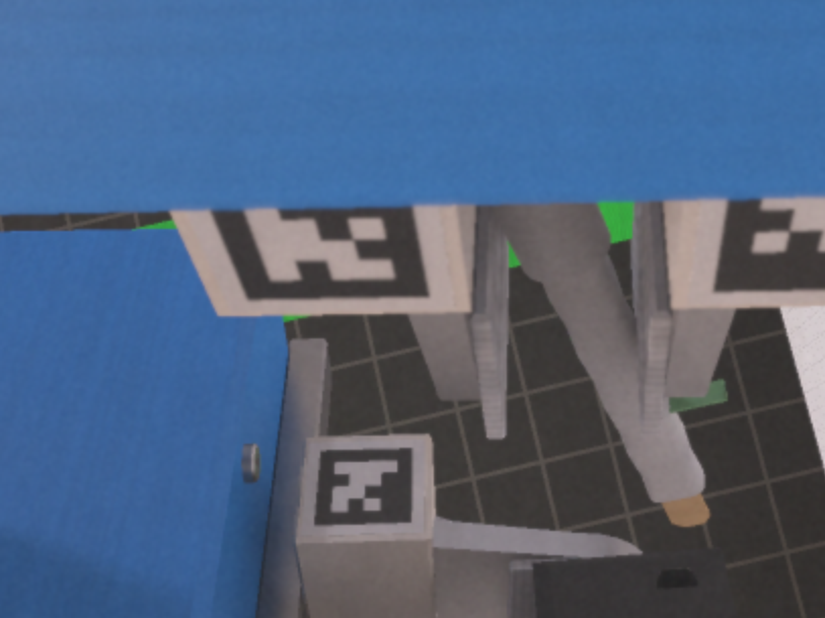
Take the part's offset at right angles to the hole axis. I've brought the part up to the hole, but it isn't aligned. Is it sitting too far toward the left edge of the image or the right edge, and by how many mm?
The right edge, 2 mm
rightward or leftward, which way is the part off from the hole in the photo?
rightward
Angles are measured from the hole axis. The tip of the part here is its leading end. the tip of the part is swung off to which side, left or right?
right
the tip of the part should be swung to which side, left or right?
left
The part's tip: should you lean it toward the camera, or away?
toward
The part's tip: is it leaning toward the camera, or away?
away
